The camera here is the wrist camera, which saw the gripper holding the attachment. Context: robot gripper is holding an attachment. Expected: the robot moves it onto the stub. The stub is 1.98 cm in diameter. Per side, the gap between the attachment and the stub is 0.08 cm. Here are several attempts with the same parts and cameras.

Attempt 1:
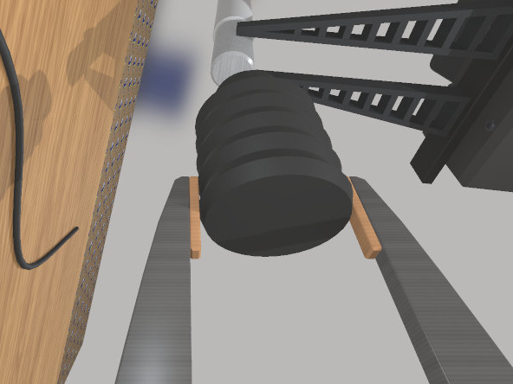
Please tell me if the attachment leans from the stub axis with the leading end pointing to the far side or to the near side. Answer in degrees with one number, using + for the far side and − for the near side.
-6

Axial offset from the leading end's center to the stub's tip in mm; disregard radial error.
29.7 mm

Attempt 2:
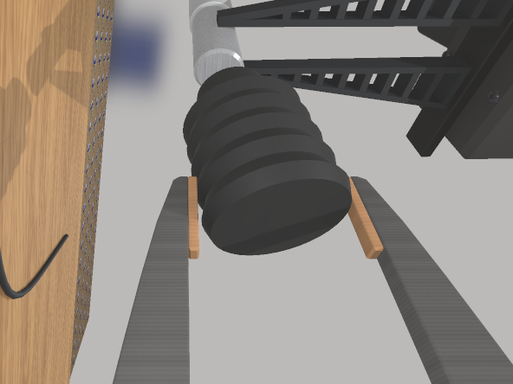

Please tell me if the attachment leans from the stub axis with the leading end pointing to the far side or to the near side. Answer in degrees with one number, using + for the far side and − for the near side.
-5

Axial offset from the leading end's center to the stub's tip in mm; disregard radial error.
14.2 mm
